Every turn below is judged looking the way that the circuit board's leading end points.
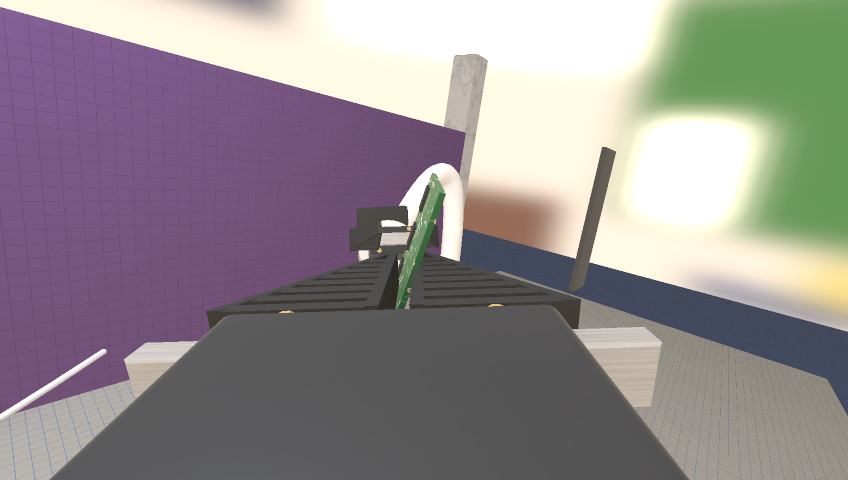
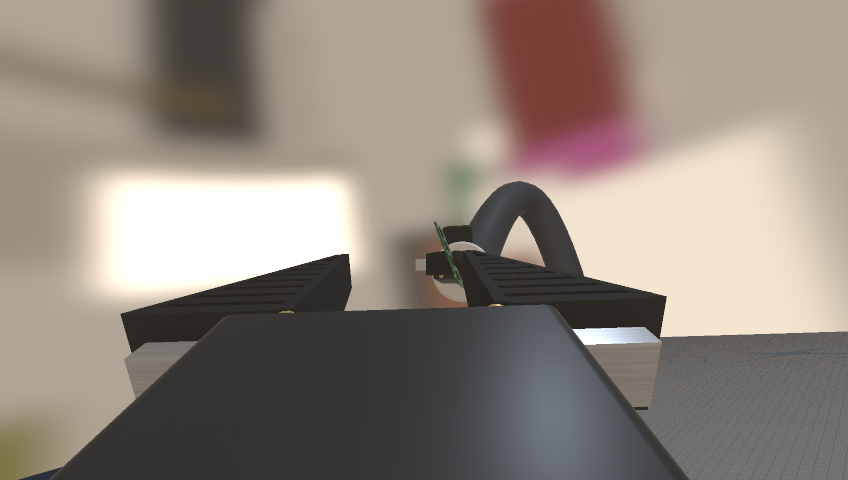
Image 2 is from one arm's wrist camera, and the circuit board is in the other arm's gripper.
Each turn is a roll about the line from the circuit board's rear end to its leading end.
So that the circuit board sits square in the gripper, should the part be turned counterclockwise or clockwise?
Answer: Counterclockwise

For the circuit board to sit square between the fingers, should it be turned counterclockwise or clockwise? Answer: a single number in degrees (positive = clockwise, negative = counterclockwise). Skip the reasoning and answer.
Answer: -21
